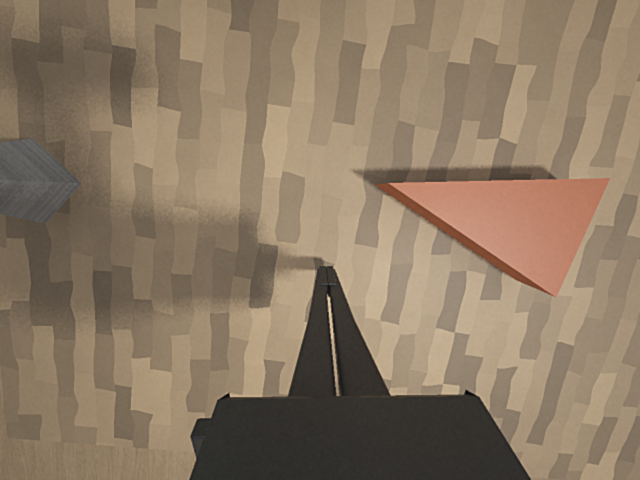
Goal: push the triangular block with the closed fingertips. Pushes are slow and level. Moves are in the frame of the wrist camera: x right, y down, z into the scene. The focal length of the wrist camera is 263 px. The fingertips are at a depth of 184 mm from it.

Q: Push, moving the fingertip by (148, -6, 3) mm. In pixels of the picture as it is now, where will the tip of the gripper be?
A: (533, 262)

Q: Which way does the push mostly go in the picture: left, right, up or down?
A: right

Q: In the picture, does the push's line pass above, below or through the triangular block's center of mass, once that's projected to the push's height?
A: Below it

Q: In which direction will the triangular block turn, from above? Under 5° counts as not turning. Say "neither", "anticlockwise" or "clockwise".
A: anticlockwise

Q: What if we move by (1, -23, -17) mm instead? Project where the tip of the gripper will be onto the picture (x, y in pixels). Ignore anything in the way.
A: (328, 238)

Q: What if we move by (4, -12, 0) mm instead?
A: (331, 255)

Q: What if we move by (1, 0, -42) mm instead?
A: (329, 281)

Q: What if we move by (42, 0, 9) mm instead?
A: (382, 270)

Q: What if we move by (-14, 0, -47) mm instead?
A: (301, 282)
